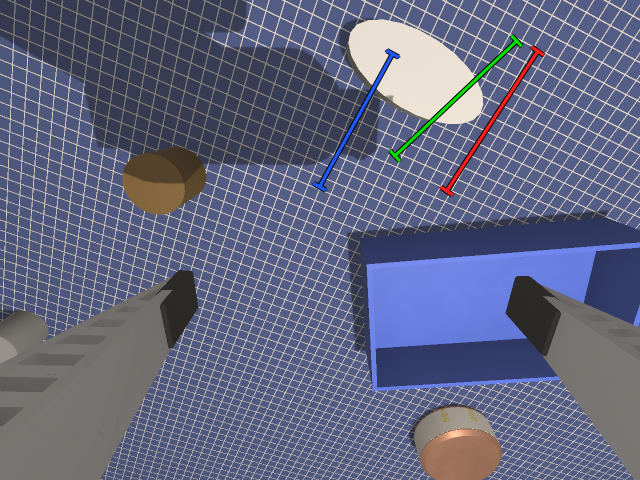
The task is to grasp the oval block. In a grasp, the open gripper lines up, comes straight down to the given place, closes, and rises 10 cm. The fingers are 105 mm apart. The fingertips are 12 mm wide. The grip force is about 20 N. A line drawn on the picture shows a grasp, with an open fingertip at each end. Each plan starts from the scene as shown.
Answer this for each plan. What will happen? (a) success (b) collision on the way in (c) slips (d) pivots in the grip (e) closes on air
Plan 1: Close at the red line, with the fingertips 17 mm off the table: e
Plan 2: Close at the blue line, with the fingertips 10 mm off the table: b
